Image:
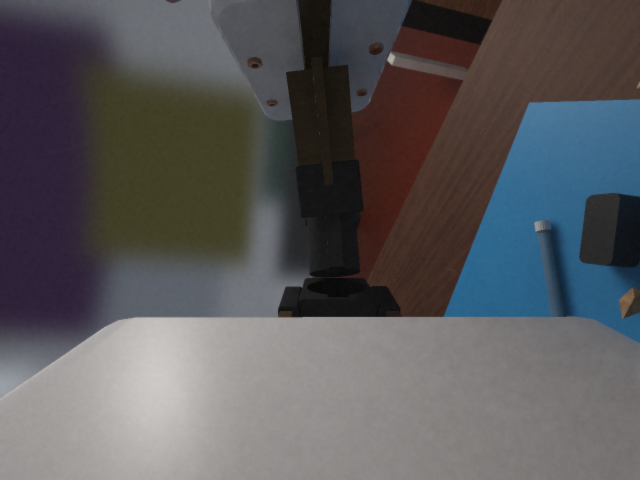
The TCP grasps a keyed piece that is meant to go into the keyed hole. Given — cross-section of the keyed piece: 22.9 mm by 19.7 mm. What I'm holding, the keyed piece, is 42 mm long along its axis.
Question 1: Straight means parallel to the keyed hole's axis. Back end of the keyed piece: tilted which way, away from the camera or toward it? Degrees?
Away from the camera, 21°

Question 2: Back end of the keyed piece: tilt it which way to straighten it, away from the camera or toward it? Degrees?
Toward the camera, 21°

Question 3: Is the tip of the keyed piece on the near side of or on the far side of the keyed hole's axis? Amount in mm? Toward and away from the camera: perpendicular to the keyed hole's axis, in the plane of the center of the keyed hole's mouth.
far side, 7 mm

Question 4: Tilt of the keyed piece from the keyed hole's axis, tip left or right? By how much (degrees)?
right, 4°

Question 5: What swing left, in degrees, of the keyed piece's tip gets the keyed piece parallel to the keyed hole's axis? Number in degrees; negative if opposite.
4

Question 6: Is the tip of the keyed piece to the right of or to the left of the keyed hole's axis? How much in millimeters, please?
left, 1 mm
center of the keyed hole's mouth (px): (336, 286)
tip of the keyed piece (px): (334, 273)
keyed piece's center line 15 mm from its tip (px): (332, 236)
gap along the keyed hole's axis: 4 mm
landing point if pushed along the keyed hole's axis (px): (334, 282)
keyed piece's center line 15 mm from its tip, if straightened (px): (334, 234)
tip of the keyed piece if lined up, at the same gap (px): (336, 276)
